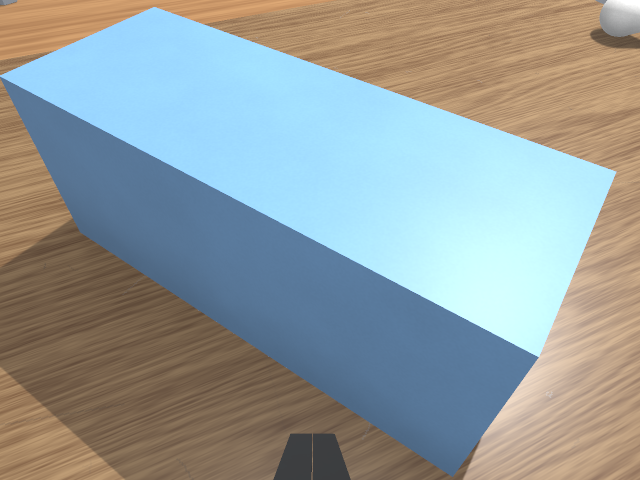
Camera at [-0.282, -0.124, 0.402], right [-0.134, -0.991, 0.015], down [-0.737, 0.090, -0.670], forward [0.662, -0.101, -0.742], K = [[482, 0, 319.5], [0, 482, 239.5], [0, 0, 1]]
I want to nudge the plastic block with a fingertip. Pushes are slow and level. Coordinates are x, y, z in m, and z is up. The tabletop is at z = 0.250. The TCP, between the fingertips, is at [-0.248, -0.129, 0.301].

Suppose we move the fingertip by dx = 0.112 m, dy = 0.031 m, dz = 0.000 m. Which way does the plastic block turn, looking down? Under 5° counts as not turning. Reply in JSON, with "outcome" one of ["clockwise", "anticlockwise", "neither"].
{"outcome": "clockwise"}

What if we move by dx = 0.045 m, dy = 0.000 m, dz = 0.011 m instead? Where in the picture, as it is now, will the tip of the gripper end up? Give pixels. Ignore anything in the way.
[290, 246]

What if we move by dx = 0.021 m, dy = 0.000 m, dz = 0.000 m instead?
[303, 356]

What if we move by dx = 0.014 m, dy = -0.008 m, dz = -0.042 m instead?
[333, 445]
